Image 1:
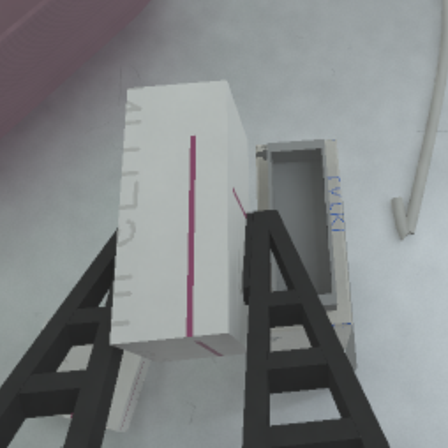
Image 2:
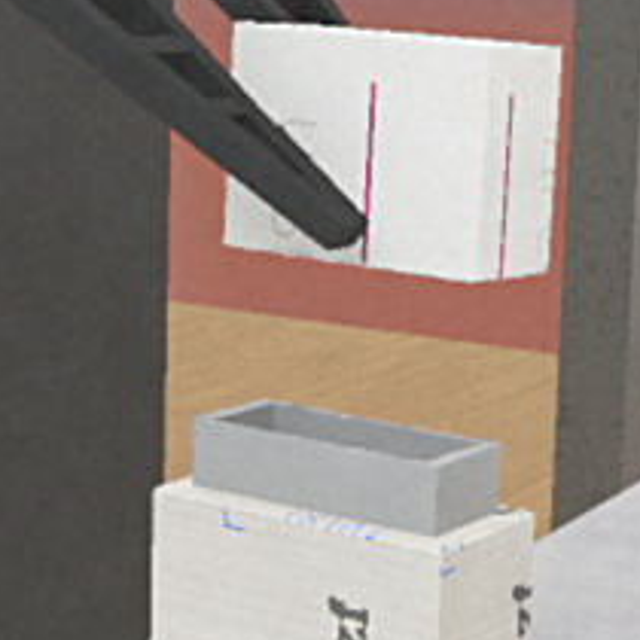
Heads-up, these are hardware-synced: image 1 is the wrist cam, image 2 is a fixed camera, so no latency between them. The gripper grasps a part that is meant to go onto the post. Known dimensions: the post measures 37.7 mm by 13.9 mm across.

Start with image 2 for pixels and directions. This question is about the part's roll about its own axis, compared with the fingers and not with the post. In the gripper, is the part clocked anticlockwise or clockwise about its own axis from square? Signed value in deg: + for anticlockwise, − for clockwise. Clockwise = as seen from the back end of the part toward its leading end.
0
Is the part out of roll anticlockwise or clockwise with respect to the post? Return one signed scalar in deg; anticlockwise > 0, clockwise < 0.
0
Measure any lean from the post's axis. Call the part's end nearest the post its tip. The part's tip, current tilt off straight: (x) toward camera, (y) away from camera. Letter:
x
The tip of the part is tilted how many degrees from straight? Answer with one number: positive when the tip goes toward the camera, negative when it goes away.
+2°
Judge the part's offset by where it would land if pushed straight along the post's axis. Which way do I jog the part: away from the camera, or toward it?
toward
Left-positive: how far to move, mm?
4 mm
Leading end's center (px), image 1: (206, 243)
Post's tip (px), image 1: (300, 219)
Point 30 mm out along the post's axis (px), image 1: (296, 178)
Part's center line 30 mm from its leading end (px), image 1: (174, 200)
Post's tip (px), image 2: (346, 430)
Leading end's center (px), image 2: (384, 258)
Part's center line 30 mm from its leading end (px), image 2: (397, 37)
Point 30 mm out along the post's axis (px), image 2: (353, 197)
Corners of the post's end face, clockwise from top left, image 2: (193, 417), (264, 399), (501, 444), (437, 466)
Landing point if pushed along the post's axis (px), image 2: (380, 395)
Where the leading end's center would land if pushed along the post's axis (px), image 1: (218, 264)
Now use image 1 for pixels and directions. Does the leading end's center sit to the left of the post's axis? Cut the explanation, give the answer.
Yes
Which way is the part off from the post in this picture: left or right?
left
